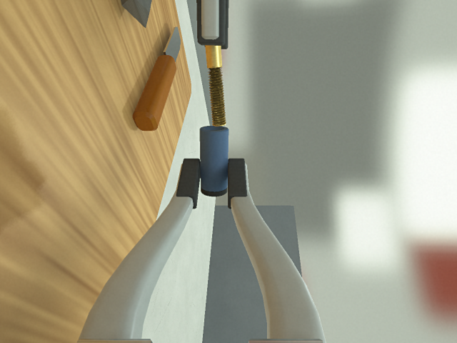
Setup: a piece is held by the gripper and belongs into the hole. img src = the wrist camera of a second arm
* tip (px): (219, 124)
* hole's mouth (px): (214, 128)
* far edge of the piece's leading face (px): (219, 123)
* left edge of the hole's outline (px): (207, 128)
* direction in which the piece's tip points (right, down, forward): [0.06, 0.91, 0.40]
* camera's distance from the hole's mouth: 11.5 cm
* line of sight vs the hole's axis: 78.3°
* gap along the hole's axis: 2.4 mm
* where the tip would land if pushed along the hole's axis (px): (219, 130)
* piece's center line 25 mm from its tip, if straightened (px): (219, 59)

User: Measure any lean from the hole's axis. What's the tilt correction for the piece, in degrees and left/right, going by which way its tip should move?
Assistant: 4.9° left

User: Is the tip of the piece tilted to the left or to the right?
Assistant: The tip is tilted to the right.

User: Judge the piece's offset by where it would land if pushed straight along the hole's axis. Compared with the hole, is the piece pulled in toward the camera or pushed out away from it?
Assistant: Pulled in

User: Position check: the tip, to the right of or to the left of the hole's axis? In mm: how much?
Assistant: right, 2.1 mm

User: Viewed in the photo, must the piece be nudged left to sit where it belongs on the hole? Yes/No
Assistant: Yes
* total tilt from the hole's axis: 5.6°
